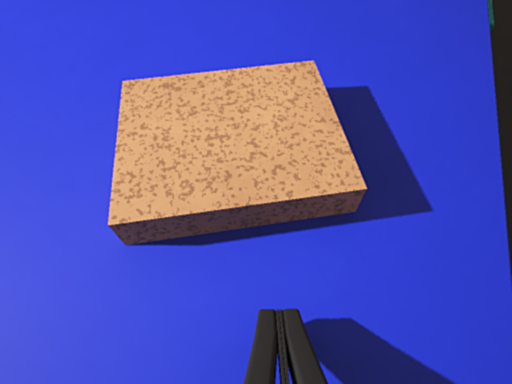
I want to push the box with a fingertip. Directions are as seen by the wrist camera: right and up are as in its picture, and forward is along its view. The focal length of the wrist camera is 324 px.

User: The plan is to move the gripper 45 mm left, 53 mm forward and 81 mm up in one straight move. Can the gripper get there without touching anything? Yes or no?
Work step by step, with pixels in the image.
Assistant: Path of the gripper's tip: (278, 318) to (205, 165)
Height above the table: 12 mm to 12 mm
After 56 mm, a finger hits the box at (219, 218).
Answer: No
